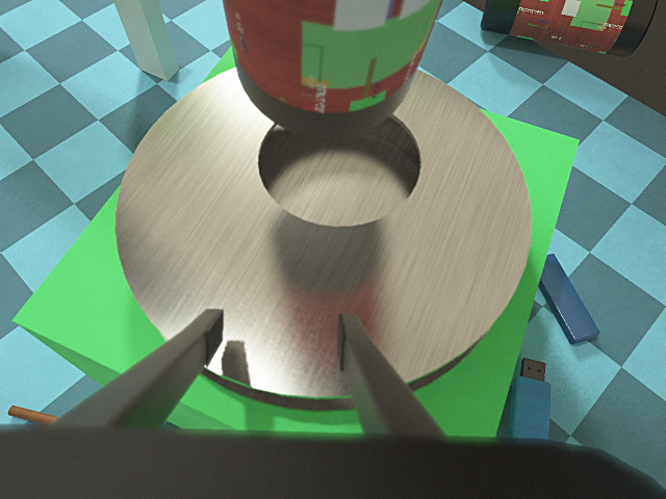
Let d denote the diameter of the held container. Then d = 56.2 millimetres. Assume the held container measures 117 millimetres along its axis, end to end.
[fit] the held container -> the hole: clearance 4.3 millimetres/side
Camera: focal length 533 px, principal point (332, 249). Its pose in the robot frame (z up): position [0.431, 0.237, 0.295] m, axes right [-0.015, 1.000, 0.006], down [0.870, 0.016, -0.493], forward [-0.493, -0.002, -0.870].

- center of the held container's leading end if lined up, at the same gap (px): (342, 56)
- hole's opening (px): (339, 157)
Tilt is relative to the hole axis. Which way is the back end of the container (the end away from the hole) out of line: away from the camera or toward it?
Toward it
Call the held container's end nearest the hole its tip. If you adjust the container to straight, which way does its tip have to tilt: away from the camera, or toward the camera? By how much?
Toward the camera, 15 degrees
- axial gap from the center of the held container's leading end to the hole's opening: 49.7 mm
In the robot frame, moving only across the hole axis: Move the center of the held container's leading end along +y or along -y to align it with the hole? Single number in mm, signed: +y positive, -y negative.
+5.3
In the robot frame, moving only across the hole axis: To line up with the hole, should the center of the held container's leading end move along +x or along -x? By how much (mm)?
-x, 1.6 mm
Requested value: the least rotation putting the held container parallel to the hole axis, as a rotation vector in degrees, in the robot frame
[4, -15, 0]
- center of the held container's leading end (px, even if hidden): (325, 59)
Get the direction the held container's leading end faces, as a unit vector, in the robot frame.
[-0.26, -0.06, -0.96]
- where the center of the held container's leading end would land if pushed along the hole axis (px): (326, 160)
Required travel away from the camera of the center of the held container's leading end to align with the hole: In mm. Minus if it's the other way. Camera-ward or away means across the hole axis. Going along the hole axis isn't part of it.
+1.5
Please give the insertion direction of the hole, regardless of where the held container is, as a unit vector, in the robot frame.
[0.00, 0.00, -1.00]
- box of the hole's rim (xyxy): [258, 98, 420, 226]
